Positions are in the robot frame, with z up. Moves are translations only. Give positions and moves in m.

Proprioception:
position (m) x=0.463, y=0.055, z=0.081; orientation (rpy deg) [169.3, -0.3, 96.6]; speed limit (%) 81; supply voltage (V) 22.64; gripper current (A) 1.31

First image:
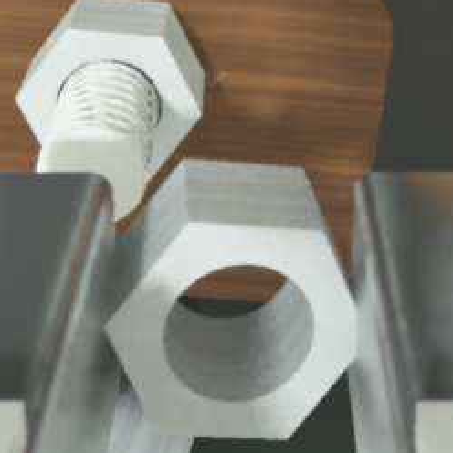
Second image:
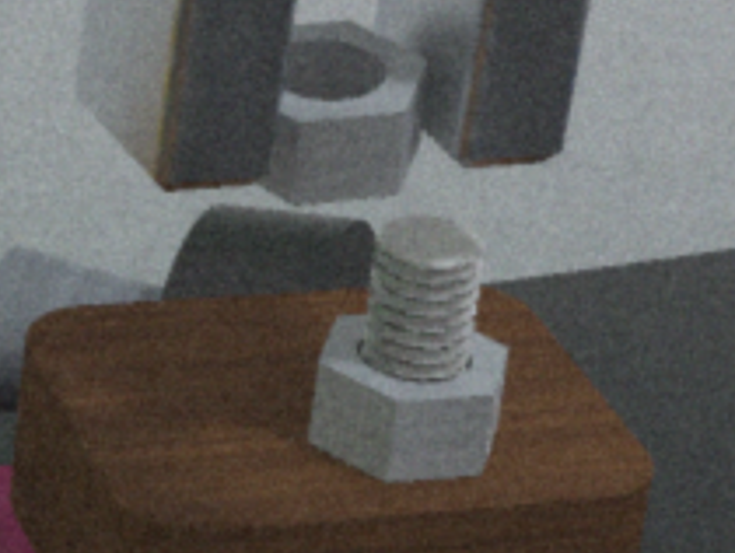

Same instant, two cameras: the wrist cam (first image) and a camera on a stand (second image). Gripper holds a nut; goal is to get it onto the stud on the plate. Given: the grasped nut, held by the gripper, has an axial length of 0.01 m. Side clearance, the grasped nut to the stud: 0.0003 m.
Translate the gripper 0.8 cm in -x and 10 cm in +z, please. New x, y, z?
x=0.455, y=0.055, z=0.181
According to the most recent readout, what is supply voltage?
22.64 V
